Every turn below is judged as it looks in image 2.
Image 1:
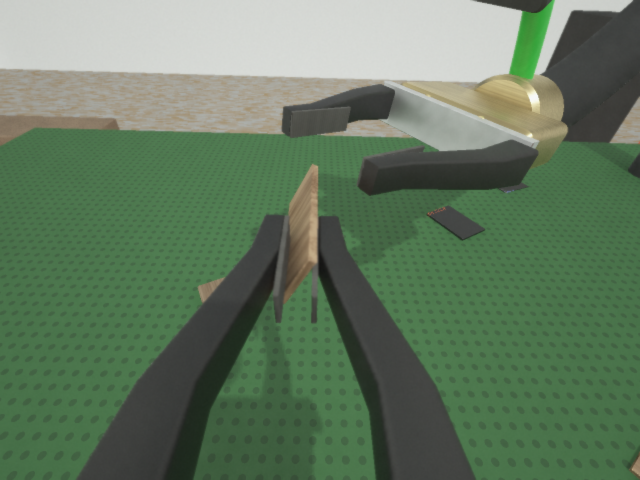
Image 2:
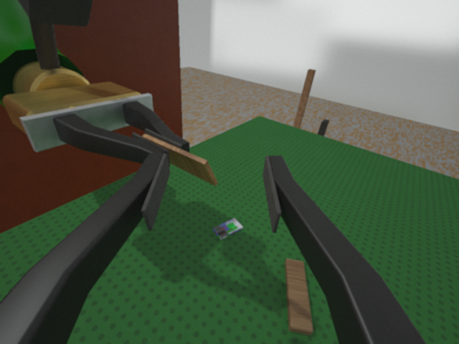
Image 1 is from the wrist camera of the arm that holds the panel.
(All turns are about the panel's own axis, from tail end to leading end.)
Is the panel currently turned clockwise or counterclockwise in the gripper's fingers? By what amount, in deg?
Counterclockwise, 26.6°
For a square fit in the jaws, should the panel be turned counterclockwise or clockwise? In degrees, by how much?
Clockwise, 26.6°
